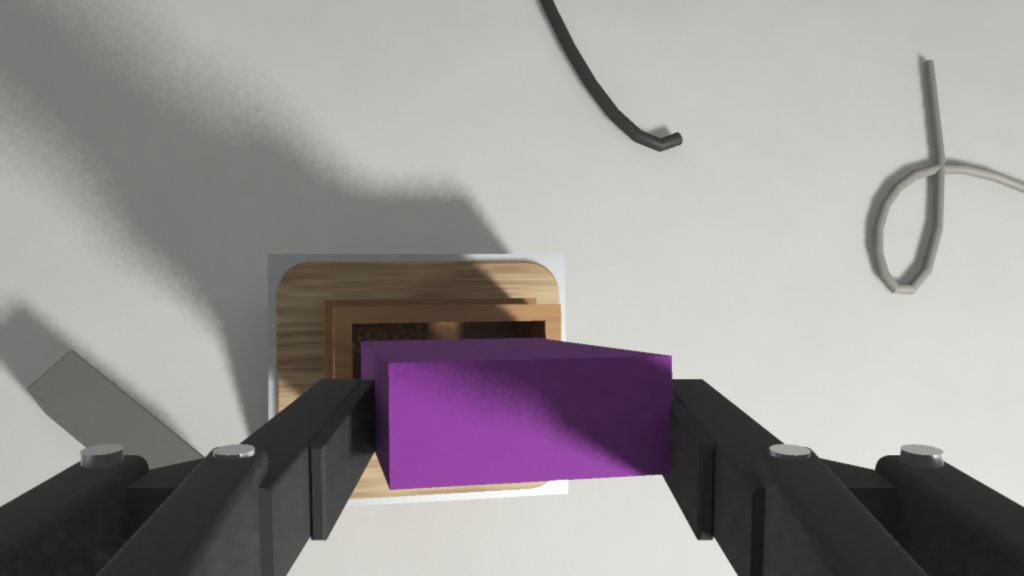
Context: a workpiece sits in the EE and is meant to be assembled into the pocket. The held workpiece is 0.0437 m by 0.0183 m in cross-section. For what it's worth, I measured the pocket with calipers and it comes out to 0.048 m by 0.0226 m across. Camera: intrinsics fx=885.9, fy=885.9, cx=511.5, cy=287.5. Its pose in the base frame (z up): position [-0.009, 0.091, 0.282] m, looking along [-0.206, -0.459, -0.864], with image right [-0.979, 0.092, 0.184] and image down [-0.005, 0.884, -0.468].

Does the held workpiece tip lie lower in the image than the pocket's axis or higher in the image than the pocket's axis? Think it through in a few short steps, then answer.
Leading end at [451, 376], pocket at [451, 368]
Gap along the axis ≈ 0.2 mm
Pushed straight in, it lands at [451, 376]
Its miss has a component of 8.7 px toward the bottom of the picture
Scale that way ≈ 4.08 px/mm
Offset = 8.7 / 4.08 = 2.1 mm
Answer: Lower
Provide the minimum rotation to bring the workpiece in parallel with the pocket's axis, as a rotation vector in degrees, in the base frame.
[0, 0, 0]
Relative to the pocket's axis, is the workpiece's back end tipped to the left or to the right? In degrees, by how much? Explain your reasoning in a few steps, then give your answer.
Leading end at [451, 376]
50 mm back along its center line: [489, 396]
If it were straight, that would be at [489, 396]
The difference has a component of 0.1 px to the right
At about 5.17 px/mm, that's 0.1 / 5.17 = 0.0 mm
Its back end leans asin(0.0 / 50) = 0° that way
Answer: 0 deg
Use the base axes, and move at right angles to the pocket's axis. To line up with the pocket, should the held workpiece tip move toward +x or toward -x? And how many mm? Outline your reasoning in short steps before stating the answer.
Move to the right ≈ 0.1 mm, along [-1.00, 0.00, -0.01]
Move toward the bottom of the picture ≈ -2.1 mm, along [0.00, 0.90, -0.45]
x: 0.1 × -1.0 + -2.1 × 0.0 = -0.1 mm
Answer: -x, 0.1 mm
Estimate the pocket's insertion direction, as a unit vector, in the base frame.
[0.01, -0.45, -0.90]
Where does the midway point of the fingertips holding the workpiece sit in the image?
[512, 414]
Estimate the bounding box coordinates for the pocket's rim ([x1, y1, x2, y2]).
[352, 320, 546, 417]
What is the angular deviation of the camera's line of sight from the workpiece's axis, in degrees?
9 deg
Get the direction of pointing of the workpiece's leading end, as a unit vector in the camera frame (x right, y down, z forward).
[-0.21, 0.02, 0.98]
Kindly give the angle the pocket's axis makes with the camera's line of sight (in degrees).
9 deg
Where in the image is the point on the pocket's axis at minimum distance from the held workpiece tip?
[451, 368]
